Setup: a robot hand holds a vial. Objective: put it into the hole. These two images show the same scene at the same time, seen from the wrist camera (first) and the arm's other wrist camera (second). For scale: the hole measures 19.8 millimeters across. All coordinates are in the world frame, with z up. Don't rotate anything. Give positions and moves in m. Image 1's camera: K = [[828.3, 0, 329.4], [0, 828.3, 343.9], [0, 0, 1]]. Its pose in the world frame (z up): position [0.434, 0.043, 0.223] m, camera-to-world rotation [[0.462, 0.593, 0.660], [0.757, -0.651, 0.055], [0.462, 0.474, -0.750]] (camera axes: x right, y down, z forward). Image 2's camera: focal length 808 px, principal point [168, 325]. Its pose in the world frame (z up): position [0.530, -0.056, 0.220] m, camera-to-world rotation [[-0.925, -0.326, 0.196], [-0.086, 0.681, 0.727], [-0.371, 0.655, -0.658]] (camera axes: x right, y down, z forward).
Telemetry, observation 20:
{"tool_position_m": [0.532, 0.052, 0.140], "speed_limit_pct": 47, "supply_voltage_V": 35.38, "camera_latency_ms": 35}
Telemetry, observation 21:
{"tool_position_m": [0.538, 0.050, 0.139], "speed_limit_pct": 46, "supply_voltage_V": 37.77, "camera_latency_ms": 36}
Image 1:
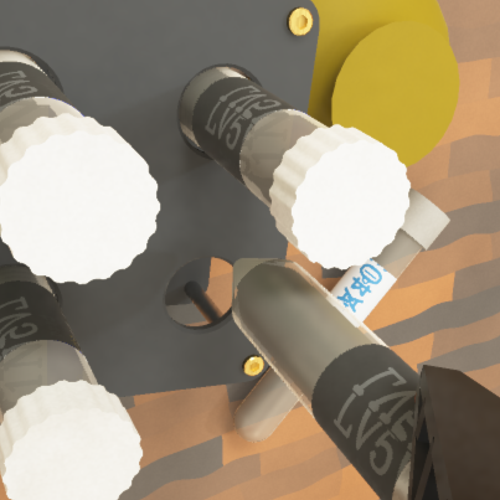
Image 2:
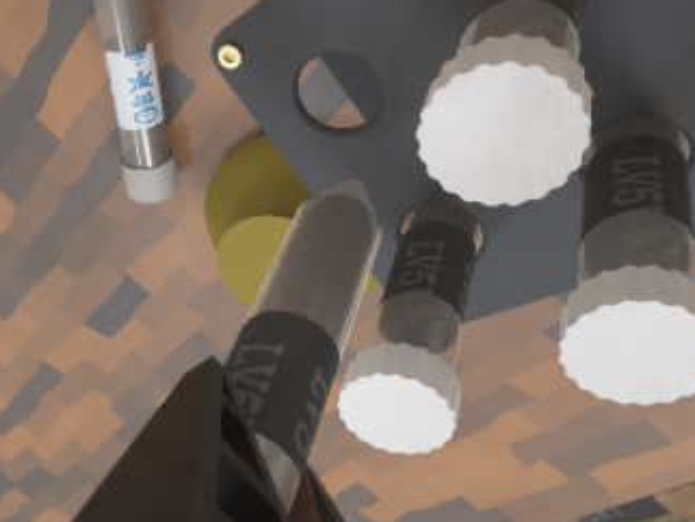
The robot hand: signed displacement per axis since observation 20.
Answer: [0.006, -0.002, -0.001]
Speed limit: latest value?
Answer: 46%
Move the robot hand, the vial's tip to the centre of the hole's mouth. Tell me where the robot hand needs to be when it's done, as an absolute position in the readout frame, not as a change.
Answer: [0.549, 0.039, 0.122]
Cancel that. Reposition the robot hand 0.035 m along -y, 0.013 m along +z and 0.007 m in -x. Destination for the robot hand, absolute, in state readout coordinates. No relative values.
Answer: [0.531, 0.015, 0.152]
